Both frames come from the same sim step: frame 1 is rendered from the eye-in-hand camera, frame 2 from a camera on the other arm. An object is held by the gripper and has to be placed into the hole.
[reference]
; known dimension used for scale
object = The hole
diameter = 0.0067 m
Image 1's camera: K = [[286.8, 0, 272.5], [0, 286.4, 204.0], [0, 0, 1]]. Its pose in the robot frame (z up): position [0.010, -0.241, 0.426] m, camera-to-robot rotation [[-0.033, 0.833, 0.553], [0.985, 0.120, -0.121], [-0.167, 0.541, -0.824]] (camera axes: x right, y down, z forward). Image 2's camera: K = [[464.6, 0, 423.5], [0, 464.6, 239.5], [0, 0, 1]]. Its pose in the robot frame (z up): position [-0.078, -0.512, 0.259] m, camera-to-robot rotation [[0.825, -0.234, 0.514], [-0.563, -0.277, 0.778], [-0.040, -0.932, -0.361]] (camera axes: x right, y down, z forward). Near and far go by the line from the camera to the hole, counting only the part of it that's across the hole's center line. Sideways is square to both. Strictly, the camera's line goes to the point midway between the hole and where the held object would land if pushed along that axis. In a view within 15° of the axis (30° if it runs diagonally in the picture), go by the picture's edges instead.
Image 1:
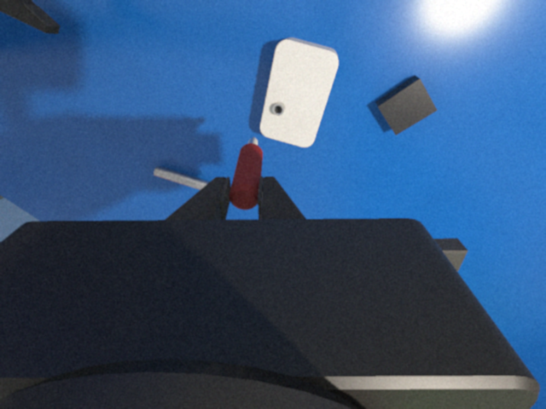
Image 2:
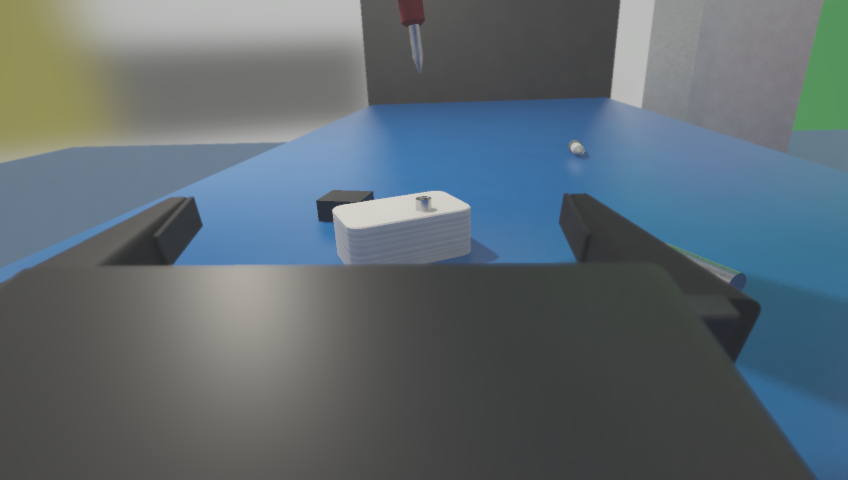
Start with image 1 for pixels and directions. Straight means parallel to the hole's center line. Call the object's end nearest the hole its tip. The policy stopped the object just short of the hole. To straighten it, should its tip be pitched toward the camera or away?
Its tip should be pitched toward the camera.
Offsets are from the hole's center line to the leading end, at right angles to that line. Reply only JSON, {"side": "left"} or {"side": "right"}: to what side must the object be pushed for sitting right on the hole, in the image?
{"side": "right"}
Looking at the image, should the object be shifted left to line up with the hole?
No
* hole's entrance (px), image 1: (278, 109)
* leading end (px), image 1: (253, 137)
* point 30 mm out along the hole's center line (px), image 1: (272, 120)
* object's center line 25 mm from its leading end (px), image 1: (251, 152)
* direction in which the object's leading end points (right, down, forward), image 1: [0.00, -0.54, 0.84]
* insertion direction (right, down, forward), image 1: [0.17, -0.54, 0.82]
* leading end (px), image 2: (420, 73)
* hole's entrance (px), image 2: (423, 198)
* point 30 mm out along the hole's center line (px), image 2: (421, 150)
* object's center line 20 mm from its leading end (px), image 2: (415, 36)
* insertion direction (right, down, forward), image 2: [0.04, 0.93, 0.36]
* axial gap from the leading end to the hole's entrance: 74.1 mm
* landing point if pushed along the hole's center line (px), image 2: (425, 200)
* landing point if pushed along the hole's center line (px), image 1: (273, 107)
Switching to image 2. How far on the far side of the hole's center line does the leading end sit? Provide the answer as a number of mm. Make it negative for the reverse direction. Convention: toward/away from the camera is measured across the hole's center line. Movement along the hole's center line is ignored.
-4.8
